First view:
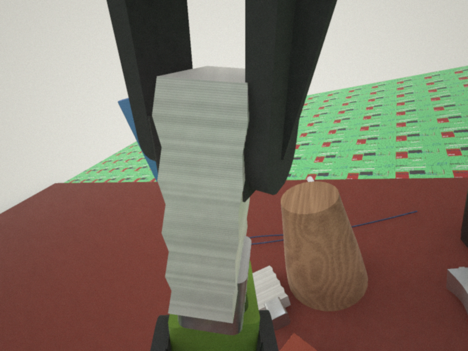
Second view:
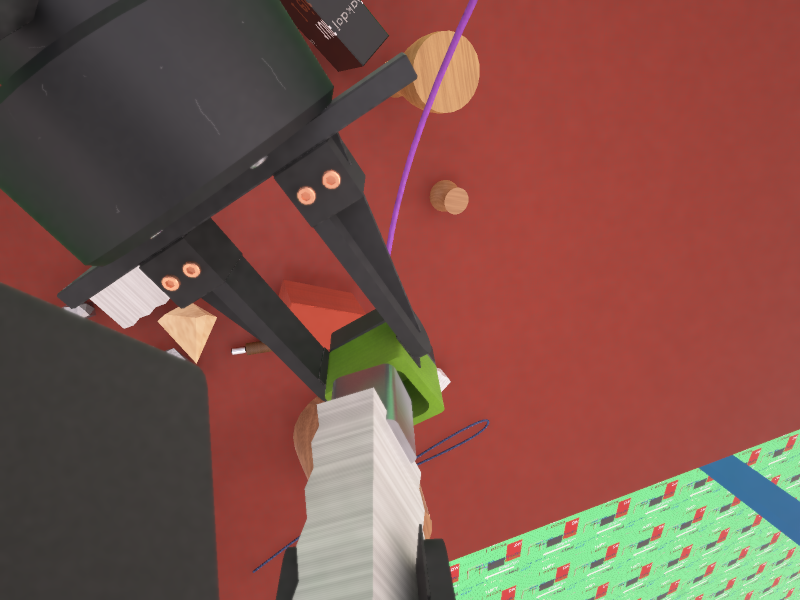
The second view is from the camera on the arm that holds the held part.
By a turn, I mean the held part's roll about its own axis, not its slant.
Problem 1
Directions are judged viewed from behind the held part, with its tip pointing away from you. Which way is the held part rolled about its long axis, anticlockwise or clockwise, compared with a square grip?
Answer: Anticlockwise

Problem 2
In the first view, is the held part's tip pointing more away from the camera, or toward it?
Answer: Away
